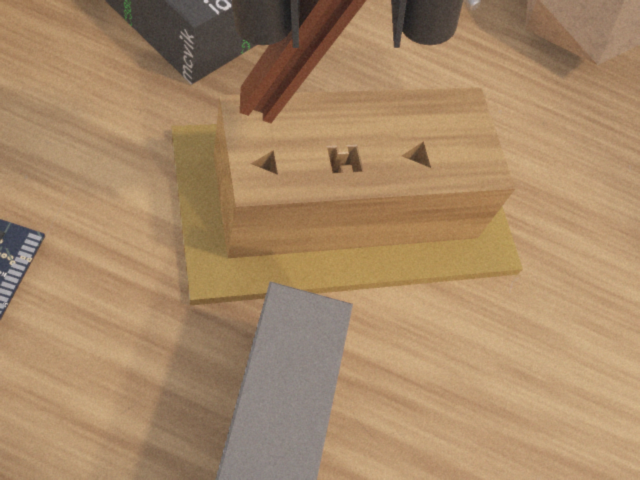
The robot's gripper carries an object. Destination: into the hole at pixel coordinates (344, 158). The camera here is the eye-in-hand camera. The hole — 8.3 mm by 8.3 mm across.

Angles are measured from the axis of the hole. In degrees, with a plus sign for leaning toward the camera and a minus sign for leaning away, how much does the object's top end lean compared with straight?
-8°
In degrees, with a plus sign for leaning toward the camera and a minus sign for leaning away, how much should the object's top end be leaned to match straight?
+8°
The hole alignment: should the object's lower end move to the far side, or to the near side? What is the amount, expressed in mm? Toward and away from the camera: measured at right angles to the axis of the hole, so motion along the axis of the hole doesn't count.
Far side, 11.7 mm
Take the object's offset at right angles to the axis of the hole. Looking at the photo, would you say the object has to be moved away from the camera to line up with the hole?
Yes
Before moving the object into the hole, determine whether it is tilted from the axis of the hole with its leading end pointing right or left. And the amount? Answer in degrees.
Left, 18°
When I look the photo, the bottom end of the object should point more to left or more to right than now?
right
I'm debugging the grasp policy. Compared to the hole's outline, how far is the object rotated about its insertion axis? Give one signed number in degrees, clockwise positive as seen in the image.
10°
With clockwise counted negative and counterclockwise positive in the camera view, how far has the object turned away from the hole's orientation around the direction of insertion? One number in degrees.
-10°
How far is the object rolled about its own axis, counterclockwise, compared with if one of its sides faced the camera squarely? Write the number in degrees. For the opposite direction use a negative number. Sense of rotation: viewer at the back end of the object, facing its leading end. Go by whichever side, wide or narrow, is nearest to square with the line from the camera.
25
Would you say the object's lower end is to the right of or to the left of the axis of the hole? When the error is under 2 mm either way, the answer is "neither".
Left
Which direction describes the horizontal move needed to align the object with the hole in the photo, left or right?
Right
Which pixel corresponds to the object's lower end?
(254, 106)
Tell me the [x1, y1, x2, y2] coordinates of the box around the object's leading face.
[240, 91, 268, 121]
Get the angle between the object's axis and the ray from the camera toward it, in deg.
48°
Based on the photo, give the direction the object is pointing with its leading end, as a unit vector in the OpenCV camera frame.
[-0.50, 0.47, 0.73]
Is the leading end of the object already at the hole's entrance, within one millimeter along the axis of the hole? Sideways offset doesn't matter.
No
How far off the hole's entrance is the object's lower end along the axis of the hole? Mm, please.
26.5 mm
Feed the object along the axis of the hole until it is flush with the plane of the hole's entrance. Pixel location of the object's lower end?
(244, 168)
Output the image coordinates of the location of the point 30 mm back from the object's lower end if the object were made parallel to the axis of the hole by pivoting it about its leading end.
(269, 13)
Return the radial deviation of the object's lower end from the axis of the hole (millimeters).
27.8 mm
